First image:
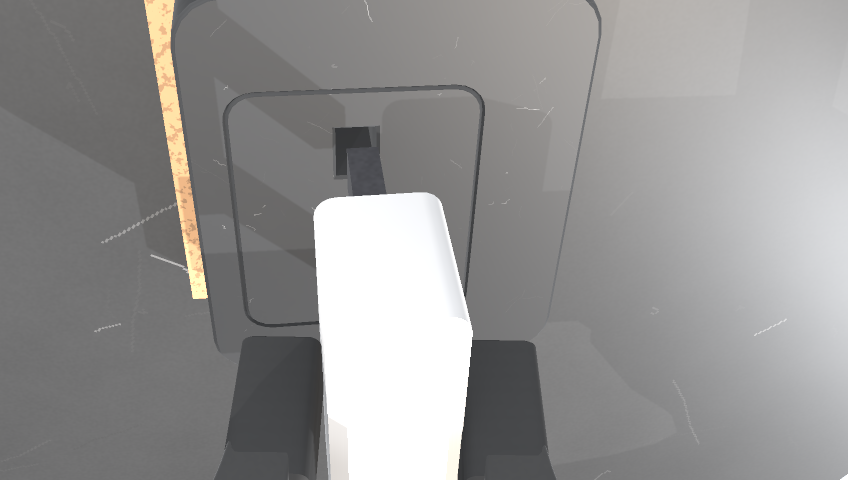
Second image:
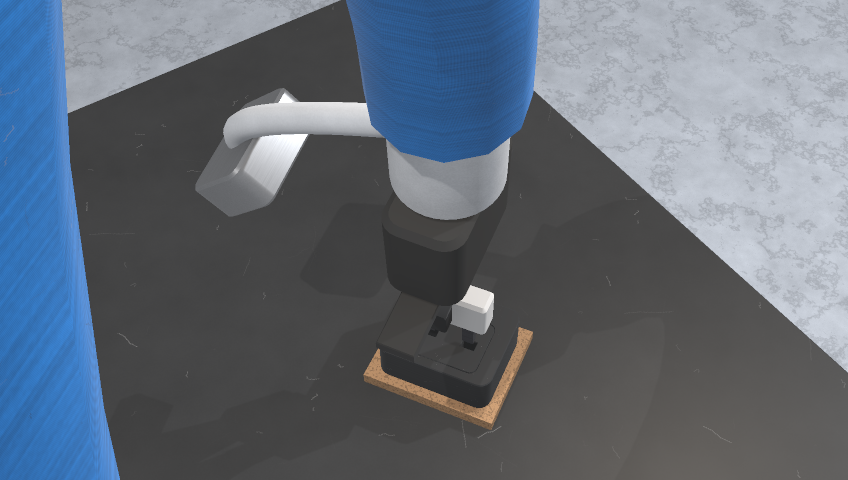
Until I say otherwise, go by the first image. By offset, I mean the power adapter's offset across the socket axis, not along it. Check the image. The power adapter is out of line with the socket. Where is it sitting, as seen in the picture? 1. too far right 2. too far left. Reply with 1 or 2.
1

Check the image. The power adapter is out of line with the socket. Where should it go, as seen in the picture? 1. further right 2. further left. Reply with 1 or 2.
2

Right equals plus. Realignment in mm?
-1 mm
